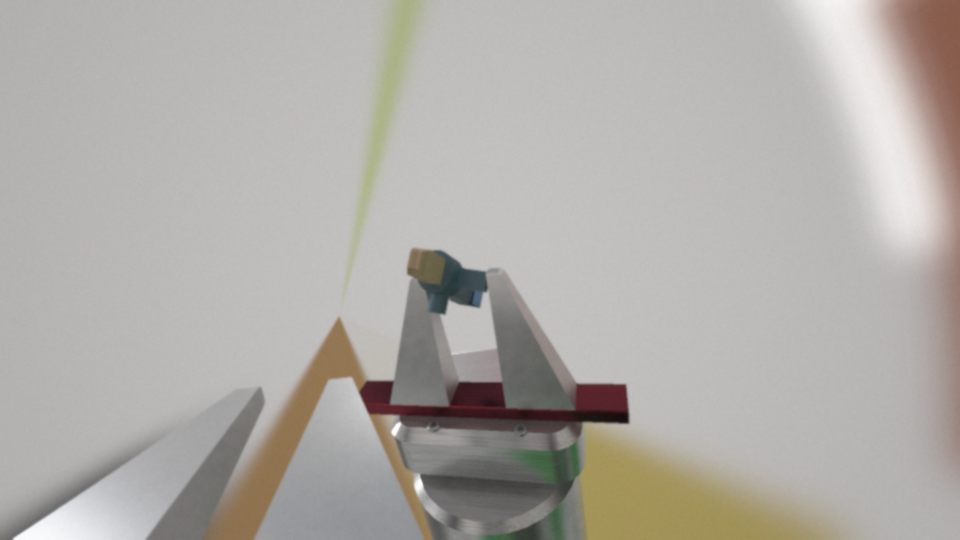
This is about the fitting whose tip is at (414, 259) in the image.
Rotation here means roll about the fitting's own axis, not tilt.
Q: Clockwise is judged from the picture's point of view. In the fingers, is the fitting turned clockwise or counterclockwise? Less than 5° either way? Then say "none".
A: clockwise
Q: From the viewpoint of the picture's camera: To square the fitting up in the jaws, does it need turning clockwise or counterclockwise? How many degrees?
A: counterclockwise, 10.9°
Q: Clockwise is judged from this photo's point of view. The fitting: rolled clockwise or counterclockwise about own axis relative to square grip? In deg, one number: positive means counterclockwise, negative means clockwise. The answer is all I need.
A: -10.9
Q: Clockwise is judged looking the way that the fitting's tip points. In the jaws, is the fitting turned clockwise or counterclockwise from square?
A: counterclockwise
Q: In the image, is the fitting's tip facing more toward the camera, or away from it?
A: toward
